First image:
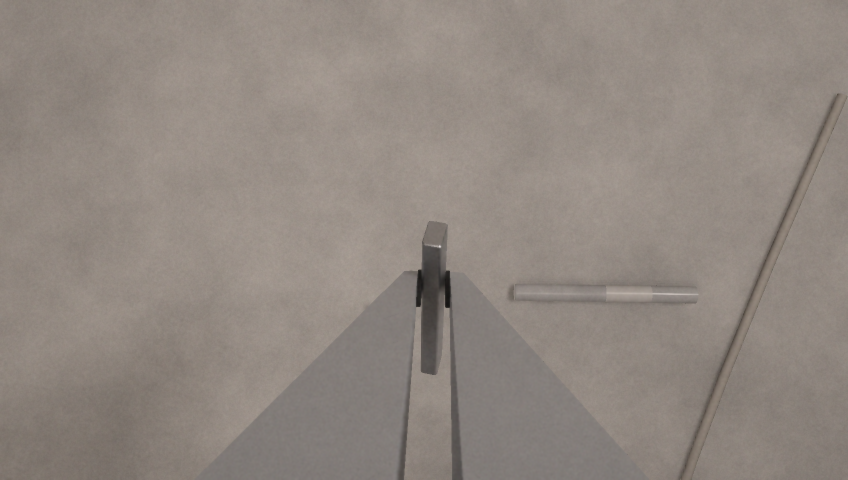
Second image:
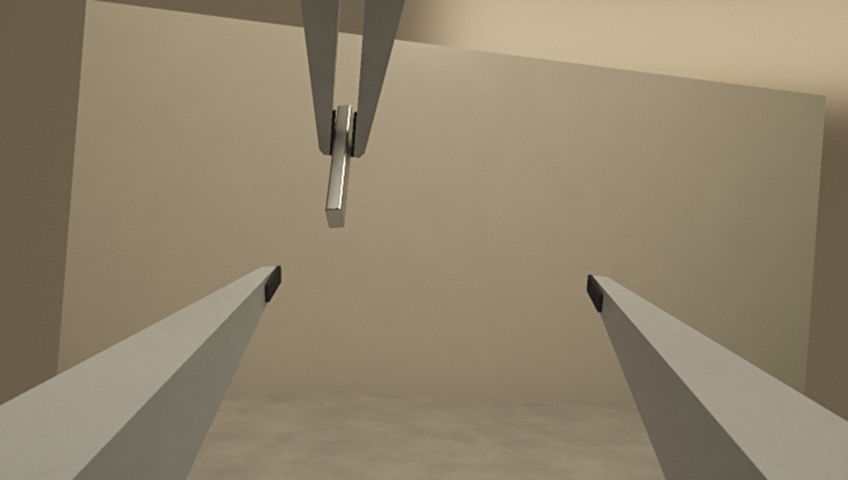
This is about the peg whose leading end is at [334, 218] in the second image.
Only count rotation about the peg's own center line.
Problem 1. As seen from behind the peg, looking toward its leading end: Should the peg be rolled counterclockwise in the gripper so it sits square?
Yes
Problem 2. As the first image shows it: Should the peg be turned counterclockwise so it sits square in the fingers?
Yes
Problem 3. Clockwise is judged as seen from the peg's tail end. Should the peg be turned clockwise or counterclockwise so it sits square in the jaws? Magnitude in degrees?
11° counterclockwise
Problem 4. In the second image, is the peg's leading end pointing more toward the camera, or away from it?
Toward
